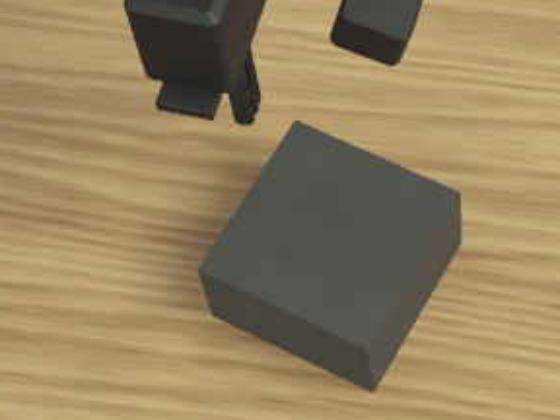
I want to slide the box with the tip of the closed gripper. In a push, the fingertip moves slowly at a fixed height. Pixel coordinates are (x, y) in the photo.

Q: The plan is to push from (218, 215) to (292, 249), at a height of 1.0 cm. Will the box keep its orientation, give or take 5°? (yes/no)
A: yes
